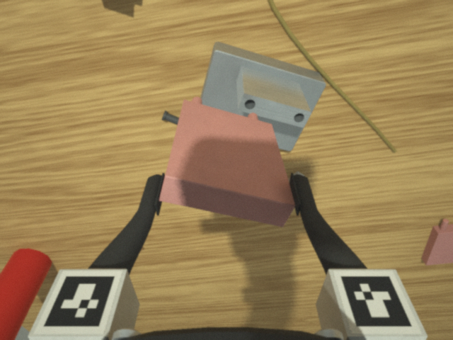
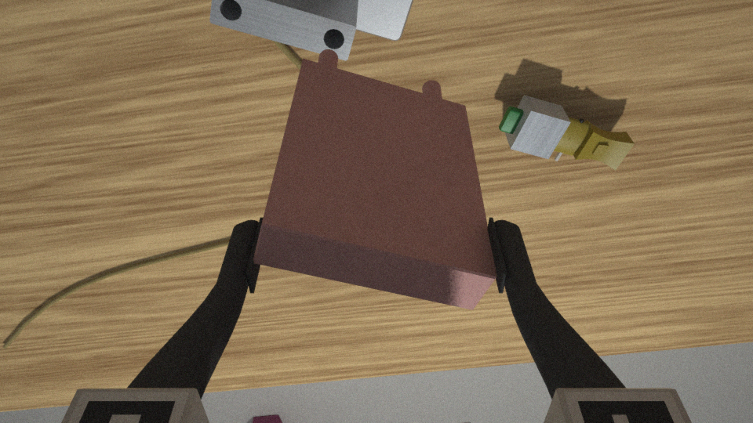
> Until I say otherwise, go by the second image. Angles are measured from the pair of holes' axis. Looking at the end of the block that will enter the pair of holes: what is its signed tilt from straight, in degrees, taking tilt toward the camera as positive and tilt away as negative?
4°
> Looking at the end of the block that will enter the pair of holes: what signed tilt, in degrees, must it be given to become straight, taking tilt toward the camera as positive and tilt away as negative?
-4°
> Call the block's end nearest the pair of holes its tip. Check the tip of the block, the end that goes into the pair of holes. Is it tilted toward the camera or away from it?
Toward the camera
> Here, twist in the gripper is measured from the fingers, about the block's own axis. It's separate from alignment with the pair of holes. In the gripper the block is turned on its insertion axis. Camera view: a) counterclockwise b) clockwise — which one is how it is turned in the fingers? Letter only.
b
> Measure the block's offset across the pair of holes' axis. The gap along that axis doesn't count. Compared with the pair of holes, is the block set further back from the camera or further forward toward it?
Further back
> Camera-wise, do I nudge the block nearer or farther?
nearer
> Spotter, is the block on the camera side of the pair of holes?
No
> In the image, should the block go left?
Yes
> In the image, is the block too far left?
No
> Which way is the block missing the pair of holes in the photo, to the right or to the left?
It's missing it to the right.
